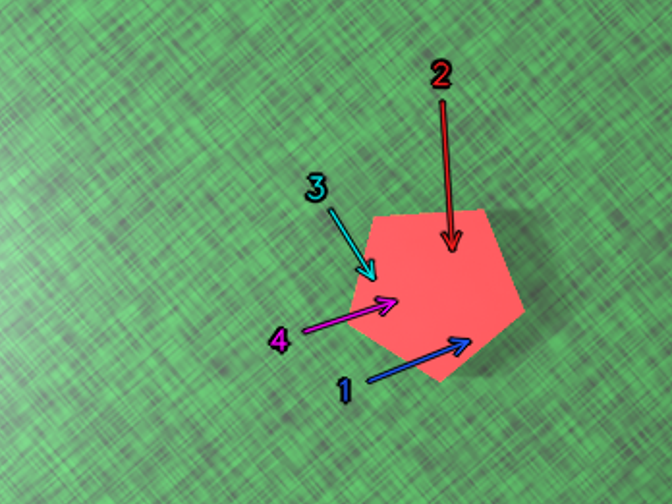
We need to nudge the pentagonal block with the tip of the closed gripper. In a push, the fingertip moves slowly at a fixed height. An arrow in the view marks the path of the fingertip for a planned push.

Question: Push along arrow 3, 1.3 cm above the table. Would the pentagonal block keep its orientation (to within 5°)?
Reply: No.
